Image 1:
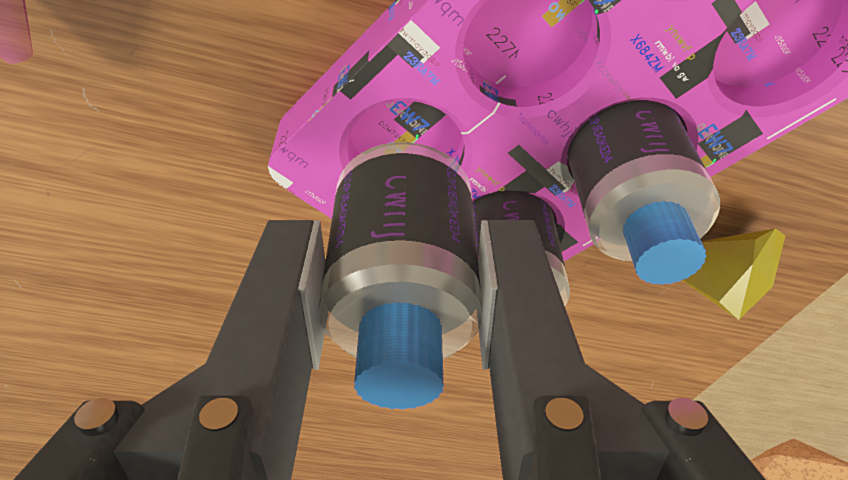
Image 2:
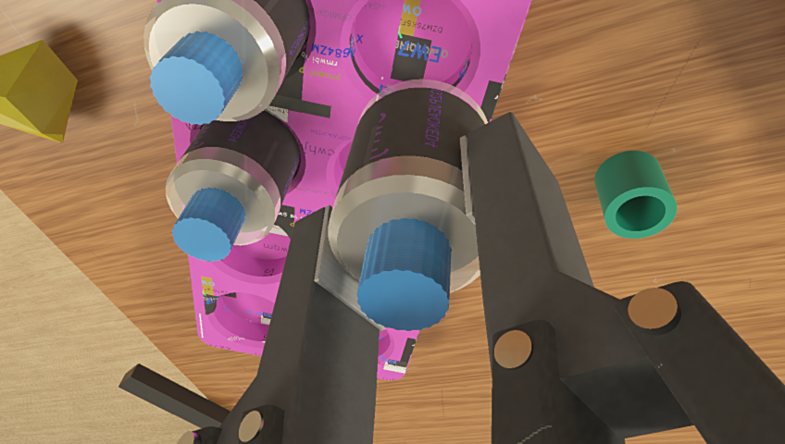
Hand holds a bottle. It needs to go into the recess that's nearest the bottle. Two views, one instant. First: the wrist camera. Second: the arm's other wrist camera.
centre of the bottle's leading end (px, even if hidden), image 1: (404, 191)
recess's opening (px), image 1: (405, 156)
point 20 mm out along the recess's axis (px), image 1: (404, 207)
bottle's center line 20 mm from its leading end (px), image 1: (402, 257)
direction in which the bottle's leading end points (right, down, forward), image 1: [0.00, -0.72, 0.69]
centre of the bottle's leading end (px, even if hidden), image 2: (423, 136)
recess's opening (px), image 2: (409, 52)
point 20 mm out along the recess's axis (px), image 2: (401, 90)
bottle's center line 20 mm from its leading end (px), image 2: (416, 189)
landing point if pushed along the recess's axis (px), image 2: (429, 83)
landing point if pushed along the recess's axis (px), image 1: (405, 125)
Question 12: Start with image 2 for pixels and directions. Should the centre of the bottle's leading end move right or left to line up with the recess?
left
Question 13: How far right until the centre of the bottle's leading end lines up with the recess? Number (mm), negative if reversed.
-6.4
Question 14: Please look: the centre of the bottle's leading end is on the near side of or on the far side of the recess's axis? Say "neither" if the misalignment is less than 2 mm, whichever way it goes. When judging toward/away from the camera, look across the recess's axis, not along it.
far side
